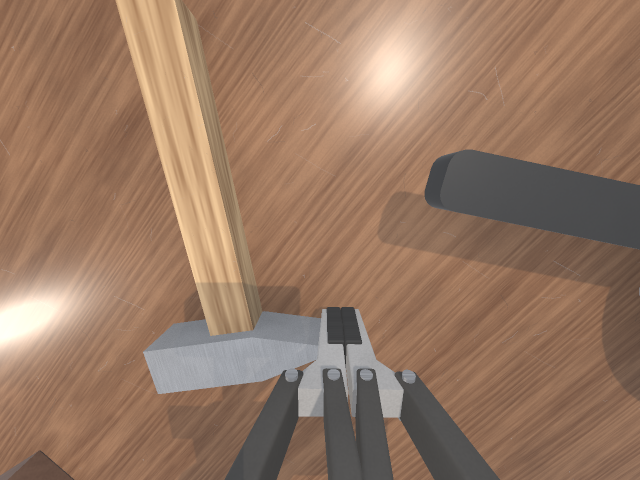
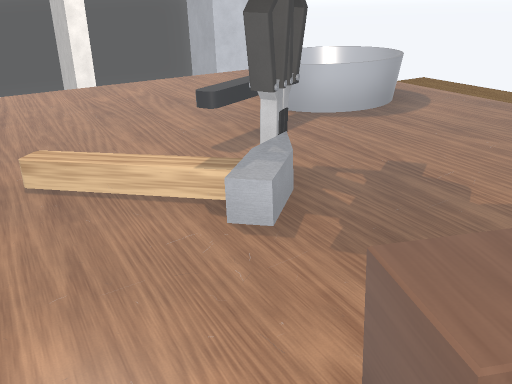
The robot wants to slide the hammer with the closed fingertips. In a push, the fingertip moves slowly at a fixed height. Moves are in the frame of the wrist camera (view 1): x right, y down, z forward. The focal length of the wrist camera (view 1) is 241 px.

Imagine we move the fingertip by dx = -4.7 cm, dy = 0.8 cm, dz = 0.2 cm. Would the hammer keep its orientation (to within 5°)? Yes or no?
No

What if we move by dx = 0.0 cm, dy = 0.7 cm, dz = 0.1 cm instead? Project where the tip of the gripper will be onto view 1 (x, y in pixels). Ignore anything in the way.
[340, 331]

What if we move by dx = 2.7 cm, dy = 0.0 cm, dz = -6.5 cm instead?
[456, 394]
